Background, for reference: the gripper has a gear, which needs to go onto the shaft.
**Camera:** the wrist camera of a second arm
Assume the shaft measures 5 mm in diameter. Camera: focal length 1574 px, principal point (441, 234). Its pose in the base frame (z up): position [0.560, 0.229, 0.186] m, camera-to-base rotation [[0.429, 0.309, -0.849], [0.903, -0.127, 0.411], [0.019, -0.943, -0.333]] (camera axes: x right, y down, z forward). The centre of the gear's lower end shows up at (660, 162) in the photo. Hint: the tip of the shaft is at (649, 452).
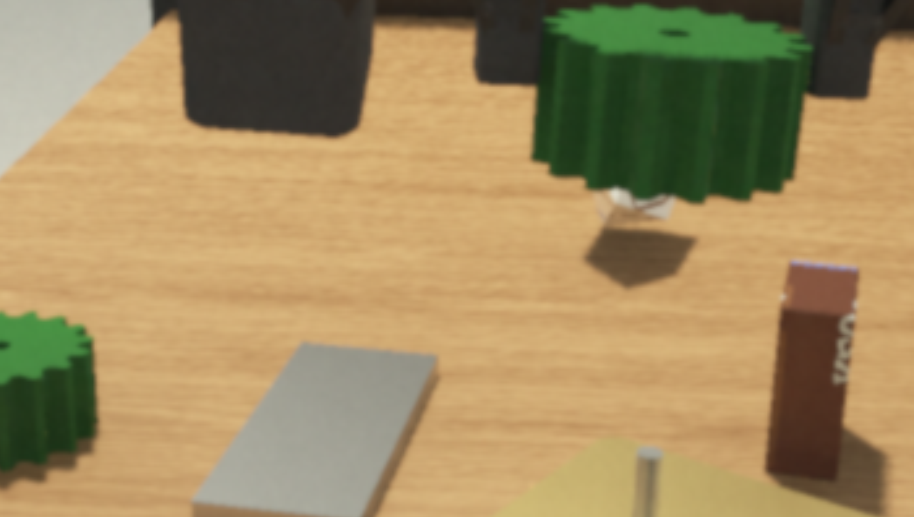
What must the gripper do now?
Tilt the gear's top 2° left, pivoting on its lower end. Shift the gear 1.7 mm right and 5.4 mm away from the camera. Then push it straight on.
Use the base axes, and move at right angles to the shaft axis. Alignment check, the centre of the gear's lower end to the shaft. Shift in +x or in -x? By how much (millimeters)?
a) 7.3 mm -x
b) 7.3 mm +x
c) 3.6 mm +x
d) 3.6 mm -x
d
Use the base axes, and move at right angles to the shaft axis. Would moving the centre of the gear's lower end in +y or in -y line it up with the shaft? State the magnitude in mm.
+y, 4.4 mm
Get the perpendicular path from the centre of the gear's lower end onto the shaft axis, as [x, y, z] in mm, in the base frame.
[-3.6, 4.4, 0.0]
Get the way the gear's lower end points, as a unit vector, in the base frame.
[-0.02, -0.03, -1.00]
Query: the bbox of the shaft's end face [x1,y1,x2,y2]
[636, 446, 663, 458]
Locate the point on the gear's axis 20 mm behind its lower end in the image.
(672, 49)
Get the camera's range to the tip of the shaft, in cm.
30.3 cm
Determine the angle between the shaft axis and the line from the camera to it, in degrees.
63°
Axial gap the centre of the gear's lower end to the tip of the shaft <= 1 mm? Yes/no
No
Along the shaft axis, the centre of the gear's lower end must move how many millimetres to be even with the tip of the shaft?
58.6 mm
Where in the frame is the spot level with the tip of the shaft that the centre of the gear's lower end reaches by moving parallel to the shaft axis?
(640, 464)
